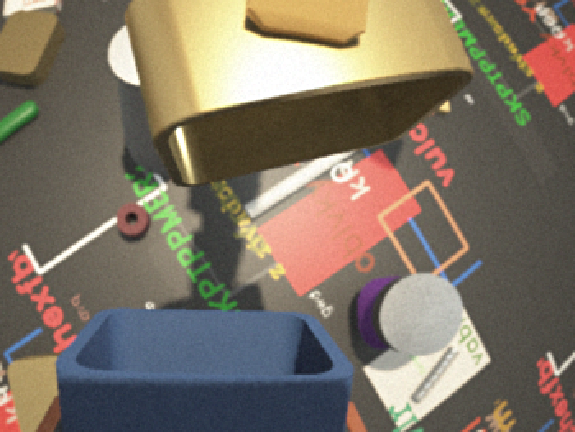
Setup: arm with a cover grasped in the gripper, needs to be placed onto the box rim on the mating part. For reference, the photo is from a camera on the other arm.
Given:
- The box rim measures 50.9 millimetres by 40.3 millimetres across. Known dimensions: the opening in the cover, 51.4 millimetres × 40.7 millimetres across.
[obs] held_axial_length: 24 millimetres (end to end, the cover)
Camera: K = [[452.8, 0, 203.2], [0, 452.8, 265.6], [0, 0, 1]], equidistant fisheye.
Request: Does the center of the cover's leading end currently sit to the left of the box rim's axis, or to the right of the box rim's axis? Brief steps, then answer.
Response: Leading end at [310, 134], box rim at [205, 338]
Gap along the axis ≈ 39.8 mm
Pushed straight on, it lands at [300, 338]
Its miss has a component of 95.6 px right
Scale that way ≈ 5.07 px/mm
Offset = 95.6 / 5.07 = 18.9 mm
Answer: Right

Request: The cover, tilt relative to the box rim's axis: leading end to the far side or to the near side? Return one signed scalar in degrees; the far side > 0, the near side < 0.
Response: -11

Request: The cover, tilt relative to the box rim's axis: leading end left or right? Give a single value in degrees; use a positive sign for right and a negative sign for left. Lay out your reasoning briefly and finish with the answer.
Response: Leading end at [310, 134]
20 mm back along its center line: [280, 44]
If it were straight, that would be at [310, 35]
The difference has a component of 28.3 px left
At about 5.07 px/mm, that's 28.3 / 5.07 = 5.6 mm
Its tail end leans asin(5.6 / 20) = 16° that way, so its leading end points right
Answer: 16

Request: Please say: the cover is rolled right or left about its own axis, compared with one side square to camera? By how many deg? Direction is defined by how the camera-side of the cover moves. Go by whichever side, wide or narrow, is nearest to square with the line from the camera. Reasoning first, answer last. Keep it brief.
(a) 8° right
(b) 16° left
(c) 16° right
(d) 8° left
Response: Across its leading end, its midline runs from [164, 168] to [436, 111]
Square to the camera, that would run from [174, 176] to [448, 99]
So it's rolled about 16° right
Answer: c

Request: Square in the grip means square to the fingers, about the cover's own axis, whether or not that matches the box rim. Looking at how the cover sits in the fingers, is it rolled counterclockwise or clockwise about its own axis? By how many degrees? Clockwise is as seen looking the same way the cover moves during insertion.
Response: Counterclockwise, 3°
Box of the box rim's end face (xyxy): [45, 307, 363, 379]
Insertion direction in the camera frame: [-0.02, 0.98, 0.17]
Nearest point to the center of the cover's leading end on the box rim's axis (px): [209, 130]
